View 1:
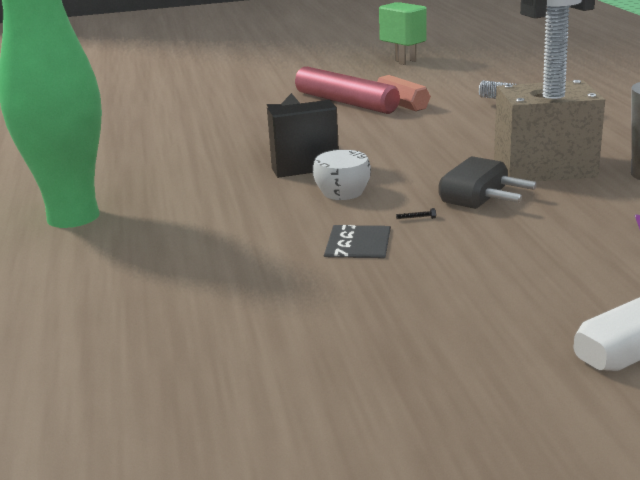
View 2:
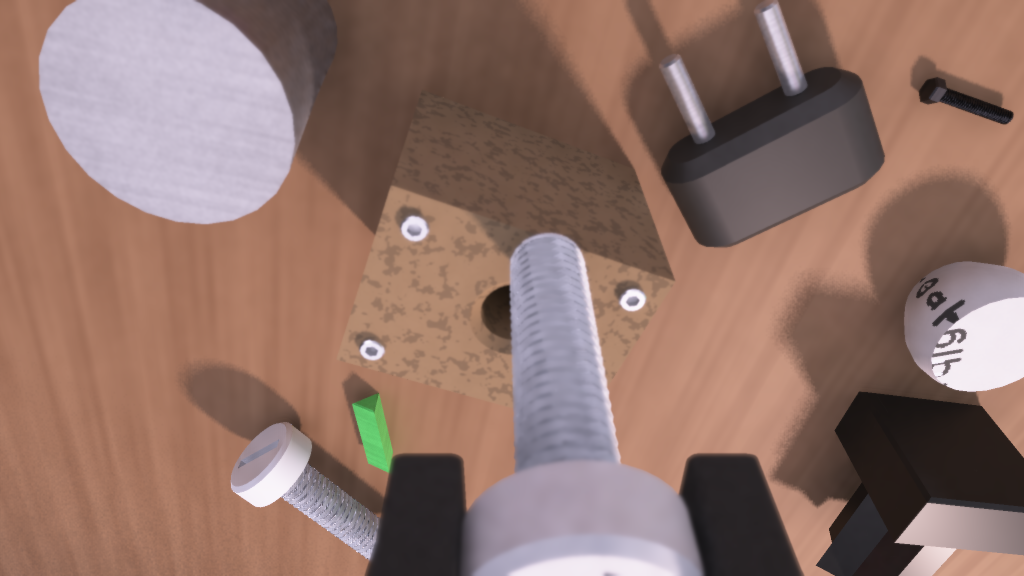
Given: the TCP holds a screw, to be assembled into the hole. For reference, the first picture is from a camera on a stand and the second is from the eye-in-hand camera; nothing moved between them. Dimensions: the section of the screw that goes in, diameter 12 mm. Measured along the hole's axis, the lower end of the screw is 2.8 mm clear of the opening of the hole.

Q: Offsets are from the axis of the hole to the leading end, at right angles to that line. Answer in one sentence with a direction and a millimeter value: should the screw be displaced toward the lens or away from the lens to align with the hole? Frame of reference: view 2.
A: It should be displaced 13.5 mm away from the lens.

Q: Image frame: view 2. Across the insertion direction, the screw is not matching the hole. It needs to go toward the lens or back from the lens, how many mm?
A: Back from the lens, 13.5 mm.

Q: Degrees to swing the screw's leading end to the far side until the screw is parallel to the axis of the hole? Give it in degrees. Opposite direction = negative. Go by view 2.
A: 1

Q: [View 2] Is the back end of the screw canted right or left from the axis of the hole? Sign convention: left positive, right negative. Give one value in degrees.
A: -1
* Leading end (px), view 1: [553, 95]
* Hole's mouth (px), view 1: [545, 93]
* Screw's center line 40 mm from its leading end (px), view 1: [557, 19]
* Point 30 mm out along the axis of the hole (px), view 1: [548, 38]
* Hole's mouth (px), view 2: [515, 319]
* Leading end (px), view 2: [546, 262]
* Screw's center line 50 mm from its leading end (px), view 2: [575, 542]
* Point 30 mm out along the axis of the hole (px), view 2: [517, 451]
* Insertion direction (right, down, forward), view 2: [0.00, -0.57, 0.82]
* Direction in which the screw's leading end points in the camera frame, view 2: [-0.01, -0.59, 0.81]
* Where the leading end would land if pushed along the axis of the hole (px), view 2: [546, 253]
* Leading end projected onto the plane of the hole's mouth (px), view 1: [553, 101]
